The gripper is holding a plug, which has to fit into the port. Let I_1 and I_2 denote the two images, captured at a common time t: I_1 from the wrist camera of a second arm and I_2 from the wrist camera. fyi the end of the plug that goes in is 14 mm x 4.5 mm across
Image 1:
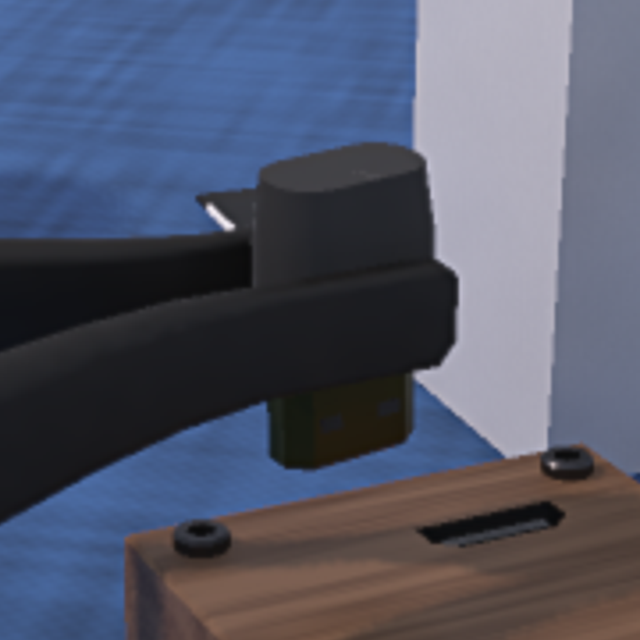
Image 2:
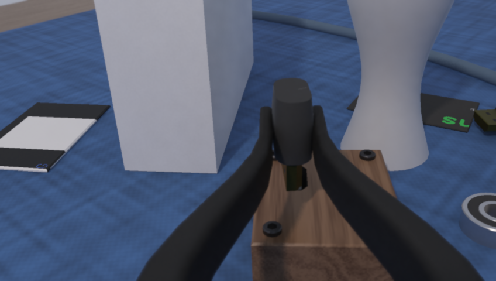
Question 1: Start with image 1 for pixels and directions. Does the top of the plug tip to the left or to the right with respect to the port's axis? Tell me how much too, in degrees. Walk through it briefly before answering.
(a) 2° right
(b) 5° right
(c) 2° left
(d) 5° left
Bottom at x=347, y=449
20 mm back along its center line: x=343, y=244
If it were straight, that would be at x=351, y=242
The difference has a component of 7.8 px to the left
At about 11.39 px/mm, that's 7.8 / 11.39 = 0.7 mm
Its top leans asin(0.7 / 20) = 2° that way, so its bottom points to the right
Answer: c
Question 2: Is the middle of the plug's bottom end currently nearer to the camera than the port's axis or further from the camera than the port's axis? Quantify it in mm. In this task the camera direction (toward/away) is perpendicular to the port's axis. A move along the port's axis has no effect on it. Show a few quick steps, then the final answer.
Image 1: bottom at x=347, y=449, port at x=496, y=525
Image 2: bottom at x=291, y=176, port at x=298, y=177
Let g be the gap along the axis, d the offset away from image 1's camera, and s the offset to the right in image 1
s ≈ -14.0 mm
In image 1 it looks 6.3 mm out along the axis: 0.9 g + 0.44 d + 0.01 s = 6.3
In image 2 it looks -2.1 mm across the axis (right is positive): -0.89 d + 0.47 s = -2.1
Solving: g = 9.6 mm, d = -5.0 mm
Answer: 5.0 mm nearer
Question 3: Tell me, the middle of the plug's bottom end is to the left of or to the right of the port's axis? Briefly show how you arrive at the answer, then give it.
Bottom at x=347, y=449, port at x=496, y=525
Gap along the axis ≈ 9.7 mm
Pushed straight in, it lands at x=345, y=544
Its miss has a component of 150.0 px to the left
Scale that way ≈ 10.68 px/mm
Offset = 150.0 / 10.68 = 14.0 mm
Answer: Left
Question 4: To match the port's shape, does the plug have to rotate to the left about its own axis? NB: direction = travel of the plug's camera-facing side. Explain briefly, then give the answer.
Across its bottom, its midline runs from x=282, y=468 to x=410, y=430
Matched to the port, that would run from x=278, y=465 to x=415, y=433
So it's rolled about 6° to the right
Answer: Yes
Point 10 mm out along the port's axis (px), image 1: x=501, y=429
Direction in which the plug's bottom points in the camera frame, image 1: [0.01, 0.90, 0.43]
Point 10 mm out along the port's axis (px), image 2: x=299, y=150
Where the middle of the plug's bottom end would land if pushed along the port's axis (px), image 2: x=291, y=204
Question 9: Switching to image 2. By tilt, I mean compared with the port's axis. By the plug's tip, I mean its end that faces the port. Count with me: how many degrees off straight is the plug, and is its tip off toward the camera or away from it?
2 degrees, away from the camera.
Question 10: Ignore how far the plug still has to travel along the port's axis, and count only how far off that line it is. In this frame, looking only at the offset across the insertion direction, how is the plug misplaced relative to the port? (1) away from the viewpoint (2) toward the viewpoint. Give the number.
2
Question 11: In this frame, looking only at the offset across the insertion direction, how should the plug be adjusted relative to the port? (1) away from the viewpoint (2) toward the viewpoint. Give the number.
1
